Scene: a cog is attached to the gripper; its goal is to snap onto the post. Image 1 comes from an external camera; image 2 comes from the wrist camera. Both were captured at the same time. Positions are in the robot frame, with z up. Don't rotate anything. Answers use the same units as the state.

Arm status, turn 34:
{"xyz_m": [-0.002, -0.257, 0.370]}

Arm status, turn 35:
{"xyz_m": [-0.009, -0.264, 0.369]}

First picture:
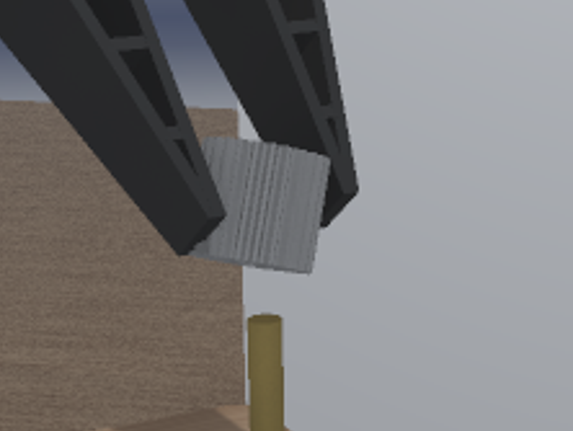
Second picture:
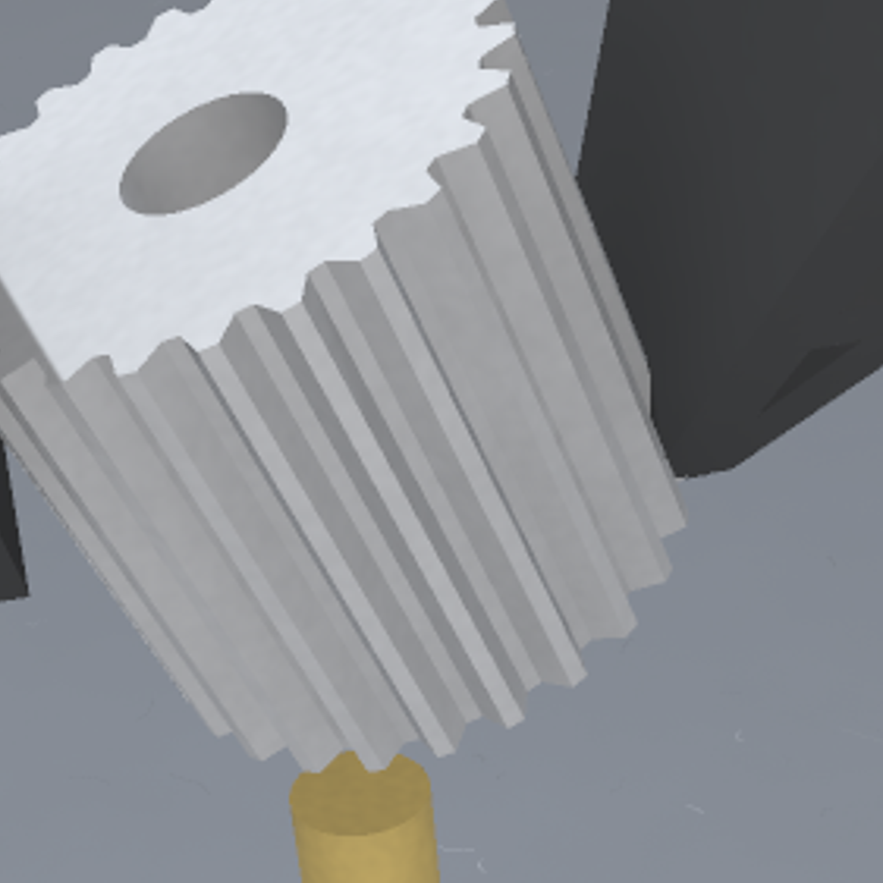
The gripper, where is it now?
[-0.009, -0.264, 0.369]
